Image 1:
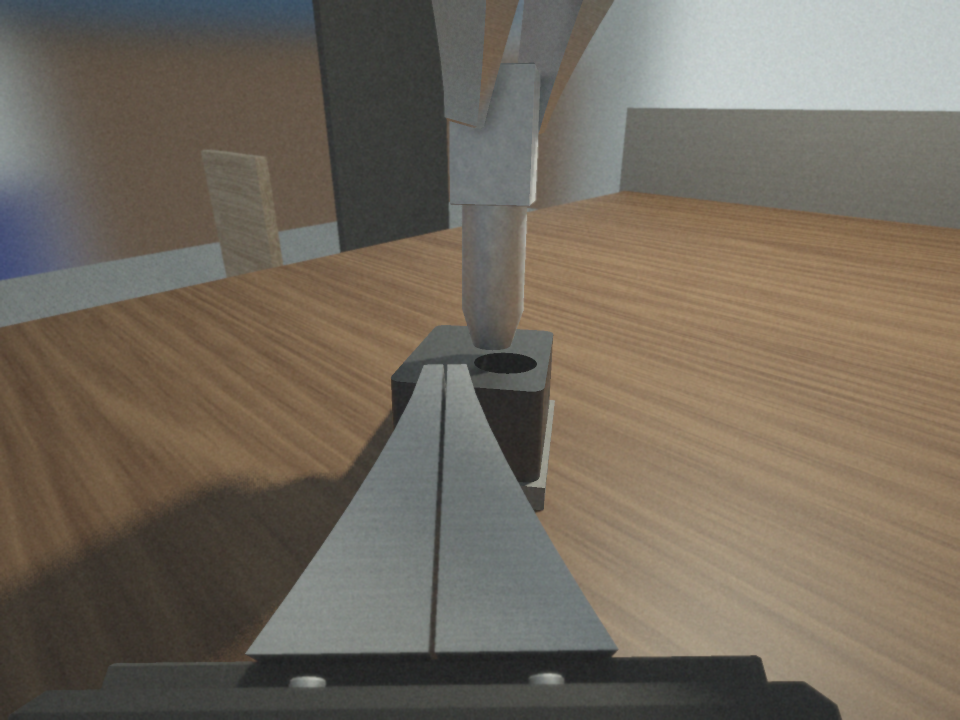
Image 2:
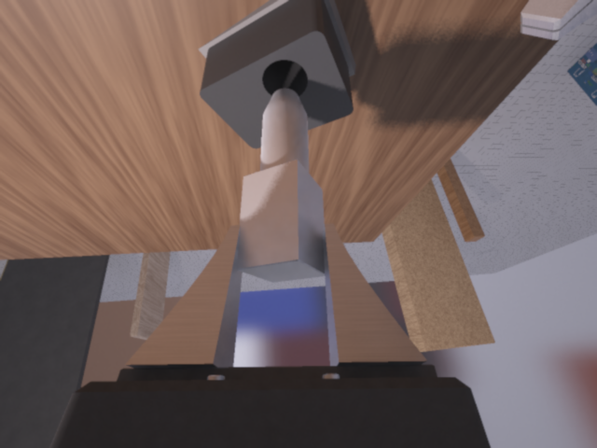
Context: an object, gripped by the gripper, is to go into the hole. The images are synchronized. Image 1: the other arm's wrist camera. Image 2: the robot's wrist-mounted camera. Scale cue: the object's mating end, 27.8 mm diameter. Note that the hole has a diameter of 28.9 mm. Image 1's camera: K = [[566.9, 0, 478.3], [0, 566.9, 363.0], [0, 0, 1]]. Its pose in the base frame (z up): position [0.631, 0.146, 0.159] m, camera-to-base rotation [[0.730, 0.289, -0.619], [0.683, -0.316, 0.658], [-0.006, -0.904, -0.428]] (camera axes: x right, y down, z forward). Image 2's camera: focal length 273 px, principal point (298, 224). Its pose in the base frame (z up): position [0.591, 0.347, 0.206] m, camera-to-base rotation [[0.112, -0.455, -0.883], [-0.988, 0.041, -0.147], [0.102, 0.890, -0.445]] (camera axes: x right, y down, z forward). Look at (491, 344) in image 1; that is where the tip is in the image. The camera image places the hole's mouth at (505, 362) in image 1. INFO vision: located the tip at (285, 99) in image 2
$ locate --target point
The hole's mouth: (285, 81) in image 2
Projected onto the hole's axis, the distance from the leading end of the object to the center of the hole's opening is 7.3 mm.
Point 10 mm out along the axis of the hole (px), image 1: (506, 341)
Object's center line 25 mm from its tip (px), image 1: (493, 291)
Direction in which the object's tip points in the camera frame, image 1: [-0.01, 0.94, 0.34]
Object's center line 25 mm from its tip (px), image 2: (285, 129)
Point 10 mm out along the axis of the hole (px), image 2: (285, 92)
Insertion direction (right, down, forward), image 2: [-0.01, -0.91, 0.41]
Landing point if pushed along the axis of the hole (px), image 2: (285, 91)
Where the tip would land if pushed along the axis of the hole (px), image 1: (491, 359)

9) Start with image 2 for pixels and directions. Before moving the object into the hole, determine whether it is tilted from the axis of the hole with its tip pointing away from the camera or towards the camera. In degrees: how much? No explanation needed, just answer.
0 deg

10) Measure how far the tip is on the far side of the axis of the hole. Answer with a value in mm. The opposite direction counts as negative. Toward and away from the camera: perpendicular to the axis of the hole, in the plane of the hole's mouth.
7.8
